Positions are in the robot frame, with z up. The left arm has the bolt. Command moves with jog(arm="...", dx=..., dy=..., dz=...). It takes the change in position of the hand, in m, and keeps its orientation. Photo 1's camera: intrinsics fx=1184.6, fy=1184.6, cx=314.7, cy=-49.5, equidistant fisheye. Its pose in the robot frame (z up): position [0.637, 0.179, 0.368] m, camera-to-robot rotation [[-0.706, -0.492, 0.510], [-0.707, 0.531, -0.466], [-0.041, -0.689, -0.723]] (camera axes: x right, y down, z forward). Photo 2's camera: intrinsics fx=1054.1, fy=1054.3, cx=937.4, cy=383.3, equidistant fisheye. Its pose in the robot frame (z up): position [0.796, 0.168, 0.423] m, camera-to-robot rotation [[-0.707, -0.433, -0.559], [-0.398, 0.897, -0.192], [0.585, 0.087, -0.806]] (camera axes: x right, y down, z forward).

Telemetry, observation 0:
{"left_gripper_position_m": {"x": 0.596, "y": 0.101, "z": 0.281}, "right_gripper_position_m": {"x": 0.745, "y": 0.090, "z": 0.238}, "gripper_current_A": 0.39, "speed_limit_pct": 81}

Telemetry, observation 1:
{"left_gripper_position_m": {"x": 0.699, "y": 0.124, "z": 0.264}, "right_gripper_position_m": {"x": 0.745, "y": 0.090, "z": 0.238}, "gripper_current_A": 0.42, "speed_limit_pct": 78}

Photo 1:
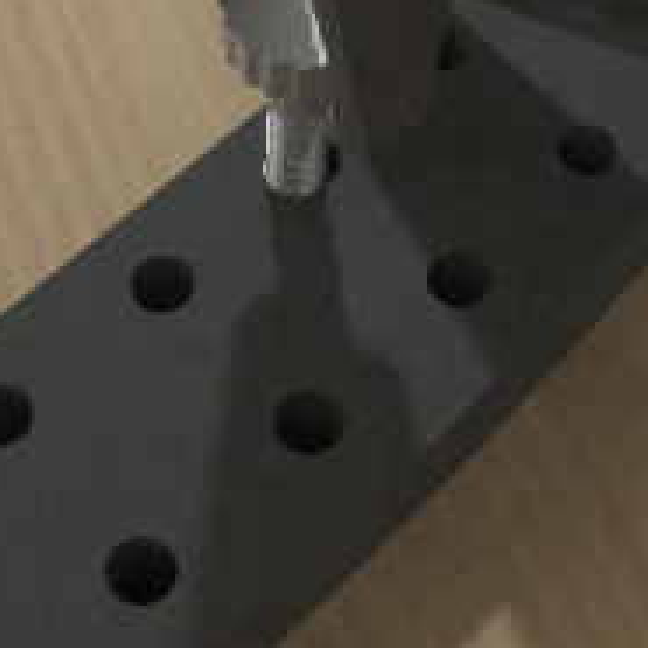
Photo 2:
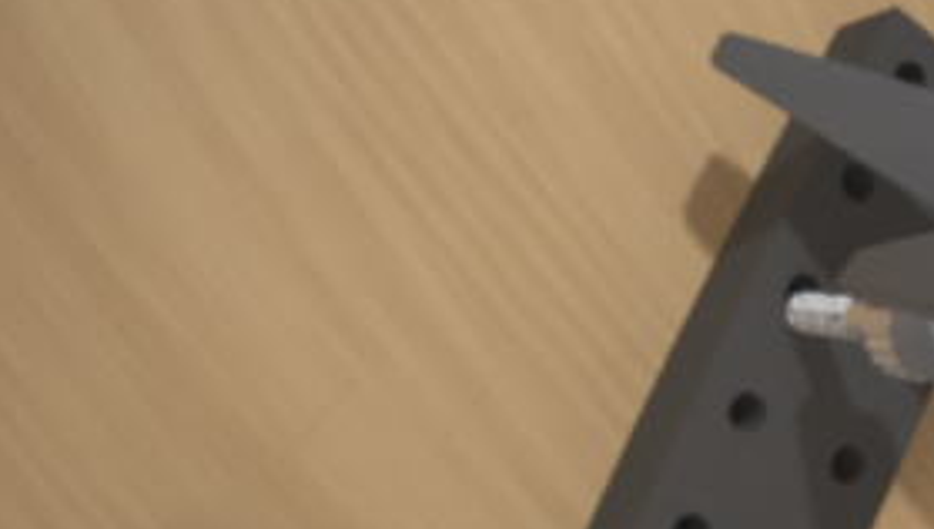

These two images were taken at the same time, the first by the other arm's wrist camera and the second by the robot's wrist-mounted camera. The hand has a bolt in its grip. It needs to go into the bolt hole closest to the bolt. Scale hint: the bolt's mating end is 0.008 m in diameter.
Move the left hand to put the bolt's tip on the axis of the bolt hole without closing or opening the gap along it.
jog(arm="left", dx=0.001, dy=-0.004, dz=0.000)

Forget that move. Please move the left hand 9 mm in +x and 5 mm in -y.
jog(arm="left", dx=0.009, dy=-0.005, dz=0.000)

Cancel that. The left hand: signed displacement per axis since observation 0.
{"x": 0.103, "y": 0.023, "z": -0.017}
